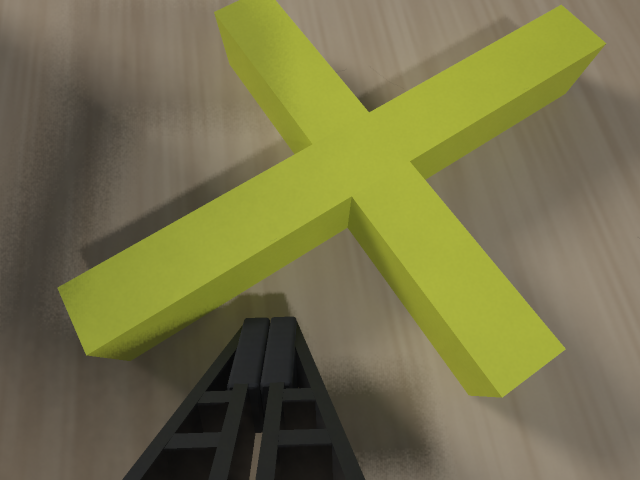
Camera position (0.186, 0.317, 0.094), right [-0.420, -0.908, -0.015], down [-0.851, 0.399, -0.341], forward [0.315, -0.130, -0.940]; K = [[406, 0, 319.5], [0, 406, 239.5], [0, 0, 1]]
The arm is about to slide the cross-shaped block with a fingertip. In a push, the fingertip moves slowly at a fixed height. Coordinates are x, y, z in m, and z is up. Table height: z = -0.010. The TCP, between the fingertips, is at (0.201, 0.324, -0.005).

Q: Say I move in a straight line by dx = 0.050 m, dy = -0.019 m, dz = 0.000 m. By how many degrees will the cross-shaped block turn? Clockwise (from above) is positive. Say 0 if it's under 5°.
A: 29
